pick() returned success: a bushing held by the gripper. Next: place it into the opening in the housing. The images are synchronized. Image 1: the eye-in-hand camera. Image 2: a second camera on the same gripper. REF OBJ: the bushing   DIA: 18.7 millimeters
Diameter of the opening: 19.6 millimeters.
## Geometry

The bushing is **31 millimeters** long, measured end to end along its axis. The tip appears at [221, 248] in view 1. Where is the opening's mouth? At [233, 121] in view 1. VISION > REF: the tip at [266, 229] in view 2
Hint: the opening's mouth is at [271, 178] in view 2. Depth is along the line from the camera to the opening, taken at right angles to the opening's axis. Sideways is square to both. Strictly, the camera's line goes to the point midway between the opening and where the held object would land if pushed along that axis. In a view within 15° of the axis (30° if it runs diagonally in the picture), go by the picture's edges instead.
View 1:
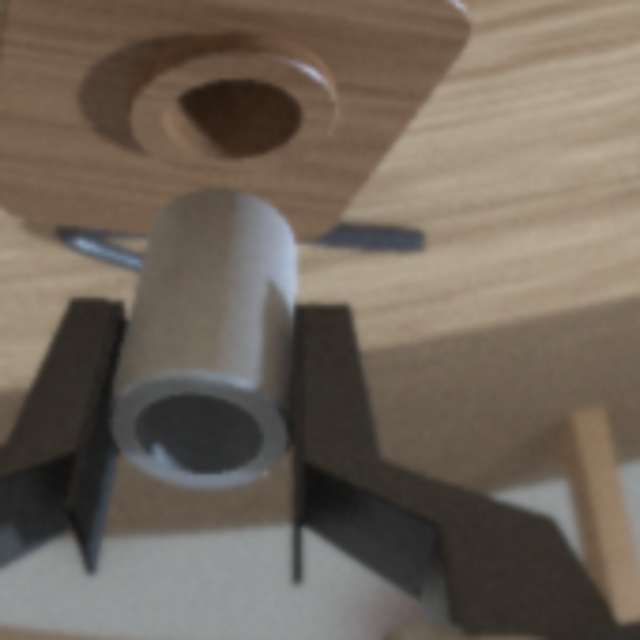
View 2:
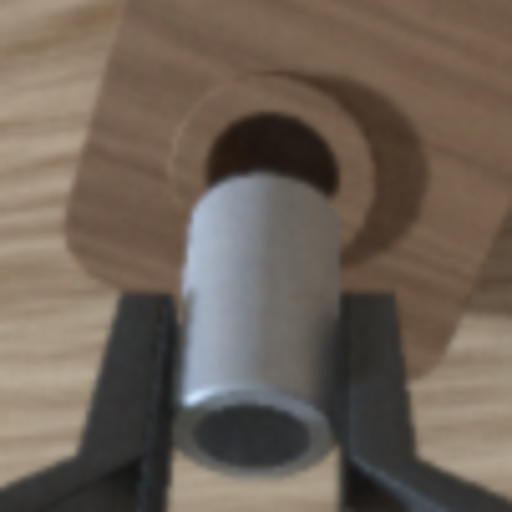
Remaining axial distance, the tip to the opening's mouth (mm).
19.9 mm
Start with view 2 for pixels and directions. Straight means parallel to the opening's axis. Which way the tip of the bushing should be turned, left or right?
It should be turned to the right.
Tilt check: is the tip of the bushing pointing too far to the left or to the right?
left
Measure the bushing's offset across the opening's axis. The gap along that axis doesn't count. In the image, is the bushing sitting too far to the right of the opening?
Yes
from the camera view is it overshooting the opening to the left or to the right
to the right
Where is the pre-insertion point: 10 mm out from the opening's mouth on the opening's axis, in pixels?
[259, 201]
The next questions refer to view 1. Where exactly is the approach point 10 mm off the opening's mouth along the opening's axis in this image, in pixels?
[237, 182]
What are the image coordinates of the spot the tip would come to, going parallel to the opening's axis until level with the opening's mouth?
[215, 122]
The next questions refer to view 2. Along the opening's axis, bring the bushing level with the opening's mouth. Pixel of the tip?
[289, 179]
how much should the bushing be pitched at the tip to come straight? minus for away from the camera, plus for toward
-21°
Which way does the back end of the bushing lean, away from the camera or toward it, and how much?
Away from the camera, 21 degrees.
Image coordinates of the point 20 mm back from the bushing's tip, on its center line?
[257, 356]
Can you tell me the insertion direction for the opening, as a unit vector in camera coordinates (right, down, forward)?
[0.10, -0.43, 0.90]
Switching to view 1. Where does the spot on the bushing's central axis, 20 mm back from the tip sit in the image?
[207, 359]
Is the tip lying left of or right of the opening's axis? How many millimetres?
2.6 mm left
